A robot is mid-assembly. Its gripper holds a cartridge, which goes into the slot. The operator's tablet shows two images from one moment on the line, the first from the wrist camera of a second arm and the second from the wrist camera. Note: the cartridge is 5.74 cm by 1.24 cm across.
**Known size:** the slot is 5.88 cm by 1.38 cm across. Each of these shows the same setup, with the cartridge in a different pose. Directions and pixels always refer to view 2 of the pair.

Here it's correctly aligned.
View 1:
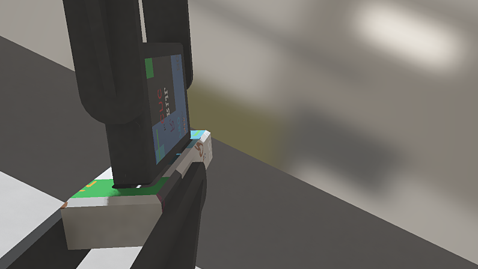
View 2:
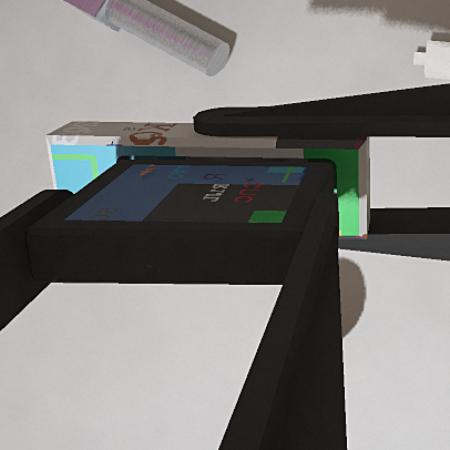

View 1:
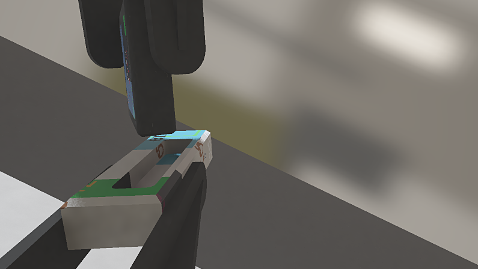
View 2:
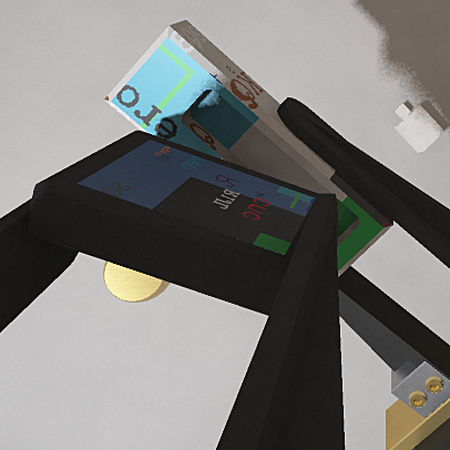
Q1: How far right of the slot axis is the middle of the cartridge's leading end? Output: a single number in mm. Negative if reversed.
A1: -8.1

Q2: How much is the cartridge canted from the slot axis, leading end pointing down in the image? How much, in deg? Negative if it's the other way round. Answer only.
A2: 2

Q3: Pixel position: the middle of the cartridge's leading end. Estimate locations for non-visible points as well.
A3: (233, 184)

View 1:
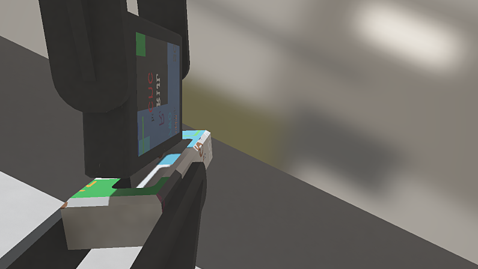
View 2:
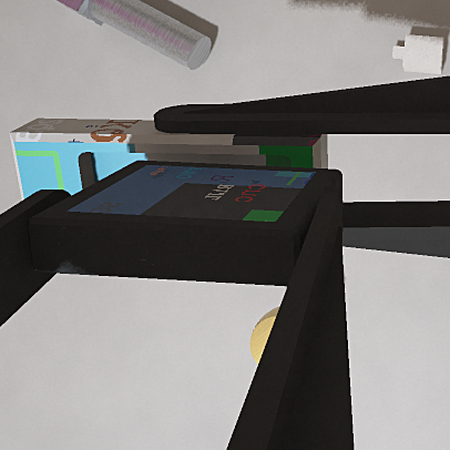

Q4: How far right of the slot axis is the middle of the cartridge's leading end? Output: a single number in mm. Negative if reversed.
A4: 16.1

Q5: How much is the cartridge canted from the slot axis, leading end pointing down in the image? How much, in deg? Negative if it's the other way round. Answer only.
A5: 4

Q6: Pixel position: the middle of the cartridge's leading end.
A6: (238, 185)
